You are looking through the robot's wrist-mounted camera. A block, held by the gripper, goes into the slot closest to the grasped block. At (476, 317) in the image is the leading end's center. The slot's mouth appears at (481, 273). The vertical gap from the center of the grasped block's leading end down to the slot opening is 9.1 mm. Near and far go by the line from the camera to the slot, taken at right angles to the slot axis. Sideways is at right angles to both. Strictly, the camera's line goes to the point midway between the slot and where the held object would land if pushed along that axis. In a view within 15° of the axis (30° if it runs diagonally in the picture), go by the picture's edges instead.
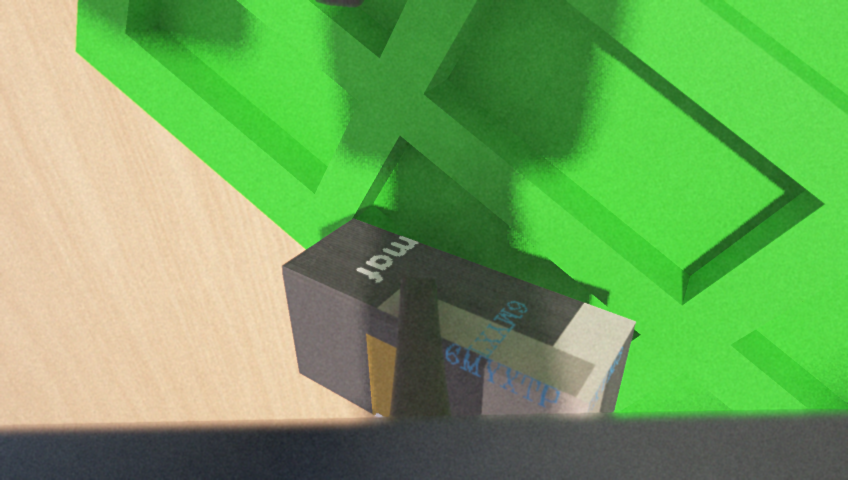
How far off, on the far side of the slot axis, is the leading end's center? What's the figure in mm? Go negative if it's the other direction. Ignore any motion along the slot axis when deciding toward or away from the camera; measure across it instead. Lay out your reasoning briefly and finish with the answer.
Leading end at (476, 317), slot at (481, 273)
Gap along the axis ≈ 9.1 mm
Pushed straight in, it lands at (495, 289)
Its miss has a component of 4.1 px further from the camera
Scale that way ≈ 3.88 px/mm
Offset = 4.1 / 3.88 = 1.1 mm
=> 1.1
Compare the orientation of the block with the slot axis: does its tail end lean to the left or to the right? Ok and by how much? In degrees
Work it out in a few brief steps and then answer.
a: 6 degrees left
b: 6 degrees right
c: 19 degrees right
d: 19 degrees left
Leading end at (476, 317)
10 mm back along its center line: (446, 348)
If it were straight, that would be at (451, 351)
The difference has a component of 5.7 px to the left
At about 5.99 px/mm, that's 5.7 / 5.99 = 1.0 mm
Its tail end leans asin(1.0 / 10) = 6° that way, so its leading end points to the right
=> a
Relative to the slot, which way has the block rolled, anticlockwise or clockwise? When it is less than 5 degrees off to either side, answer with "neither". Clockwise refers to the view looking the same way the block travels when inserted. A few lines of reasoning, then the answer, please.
Across its leading end, its midline runs from (364, 270) to (617, 375)
Matched to the slot, that would run from (375, 219) to (584, 421)
So it's rolled about 31° anticlockwise
=> anticlockwise
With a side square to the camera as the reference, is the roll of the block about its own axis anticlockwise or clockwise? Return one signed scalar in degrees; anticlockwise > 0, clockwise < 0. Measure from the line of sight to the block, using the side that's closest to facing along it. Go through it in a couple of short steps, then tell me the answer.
Across its leading end, its midline runs from (364, 270) to (617, 375)
Square to the camera, that would run from (374, 221) to (586, 420)
So it's rolled about 29° anticlockwise
=> 29
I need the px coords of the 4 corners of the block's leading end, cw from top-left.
(360, 221), (630, 320), (606, 423), (367, 314)
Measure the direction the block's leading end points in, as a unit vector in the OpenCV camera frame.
[0.56, -0.45, 0.69]
